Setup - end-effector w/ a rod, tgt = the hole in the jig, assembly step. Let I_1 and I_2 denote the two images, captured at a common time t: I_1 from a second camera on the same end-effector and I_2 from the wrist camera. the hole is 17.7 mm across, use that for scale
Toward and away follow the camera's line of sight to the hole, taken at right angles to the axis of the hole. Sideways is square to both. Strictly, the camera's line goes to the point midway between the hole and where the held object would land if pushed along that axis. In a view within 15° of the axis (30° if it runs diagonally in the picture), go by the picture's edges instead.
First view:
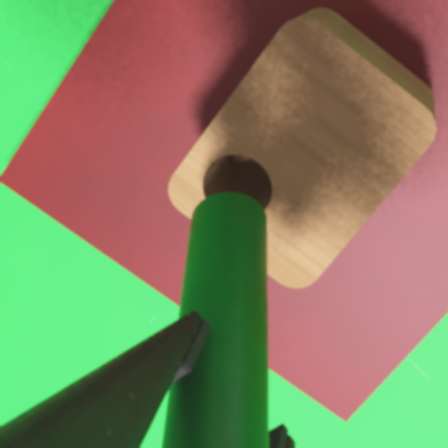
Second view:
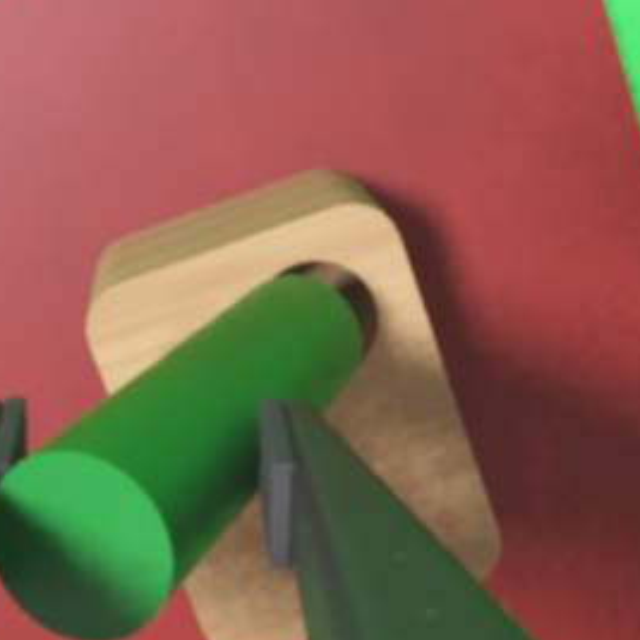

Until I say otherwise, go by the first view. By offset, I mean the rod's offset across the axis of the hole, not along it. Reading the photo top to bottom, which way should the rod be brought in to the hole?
Toward the top

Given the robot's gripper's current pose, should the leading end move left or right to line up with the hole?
left

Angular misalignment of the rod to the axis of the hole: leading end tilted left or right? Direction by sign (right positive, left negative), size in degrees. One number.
-11

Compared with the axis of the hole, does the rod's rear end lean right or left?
right

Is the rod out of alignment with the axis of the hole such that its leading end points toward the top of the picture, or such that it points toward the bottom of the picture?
up
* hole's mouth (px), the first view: (237, 188)
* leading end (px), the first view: (229, 221)
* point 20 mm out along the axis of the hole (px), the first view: (213, 217)
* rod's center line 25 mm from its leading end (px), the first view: (224, 299)
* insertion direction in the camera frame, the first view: [0.05, -0.28, 0.96]
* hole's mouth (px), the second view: (315, 322)
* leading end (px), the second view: (295, 340)
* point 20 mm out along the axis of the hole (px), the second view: (333, 366)
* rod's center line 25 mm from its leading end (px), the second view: (233, 399)
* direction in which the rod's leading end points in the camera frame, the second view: [0.37, -0.20, 0.90]
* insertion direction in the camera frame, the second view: [0.00, -0.22, 0.98]
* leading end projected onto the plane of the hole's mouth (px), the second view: (286, 314)
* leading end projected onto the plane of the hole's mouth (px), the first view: (242, 203)
